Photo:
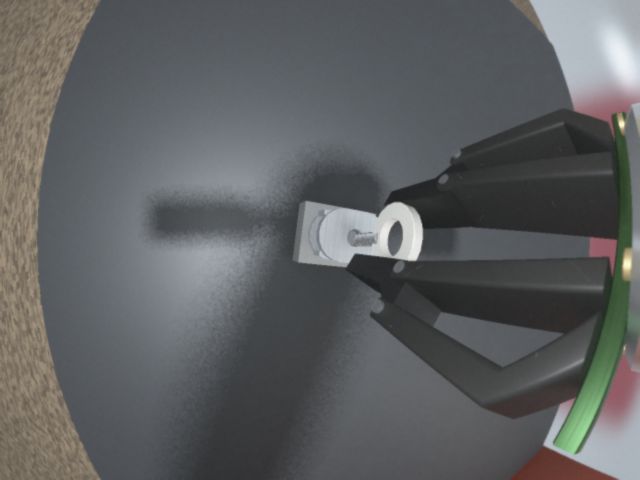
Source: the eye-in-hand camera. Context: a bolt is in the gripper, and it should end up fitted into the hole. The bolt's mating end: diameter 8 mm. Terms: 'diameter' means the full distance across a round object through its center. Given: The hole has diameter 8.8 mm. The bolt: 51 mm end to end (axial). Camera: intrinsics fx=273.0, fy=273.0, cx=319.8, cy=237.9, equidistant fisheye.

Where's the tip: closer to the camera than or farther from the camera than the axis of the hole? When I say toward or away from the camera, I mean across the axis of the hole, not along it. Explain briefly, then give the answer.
Tip at [359, 239], hole at [355, 238]
Gap along the axis ≈ 1.0 mm
Pushed straight in, it lands at [358, 239]
Its miss has a component of 3.4 px farther from the camera
Scale that way ≈ 1.51 px/mm
Offset = 3.4 / 1.51 = 2.3 mm
Final answer: Farther
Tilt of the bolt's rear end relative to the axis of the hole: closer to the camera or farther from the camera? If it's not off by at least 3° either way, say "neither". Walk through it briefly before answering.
If it were straight, the bolt would be seen about 28° from end-on
It's seen about 30° from end-on
Its rear end leans 30 - 28 = 2° farther from the camera, so its tip points closer to the camera
Final answer: neither
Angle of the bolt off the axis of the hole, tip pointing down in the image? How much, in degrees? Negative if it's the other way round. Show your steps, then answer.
Tip at [359, 239]
50 mm back along its center line: [416, 237]
If it were straight, that would be at [414, 241]
The difference has a component of 4.1 px up in the image
At about 2.35 px/mm, that's 4.1 / 2.35 = 1.7 mm
Its rear end leans asin(1.7 / 50) = 2° that way, so its tip points down in the image
Final answer: 2
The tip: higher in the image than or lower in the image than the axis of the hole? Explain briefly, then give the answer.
Tip at [359, 239], hole at [355, 238]
Gap along the axis ≈ 1.0 mm
Pushed straight in, it lands at [358, 239]
Its miss has a component of 1.7 px down in the image
Scale that way ≈ 1.71 px/mm
Offset = 1.7 / 1.71 = 1.0 mm
Final answer: Lower
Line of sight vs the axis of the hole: 27°
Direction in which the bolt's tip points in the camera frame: [-0.37, 0.03, 0.93]
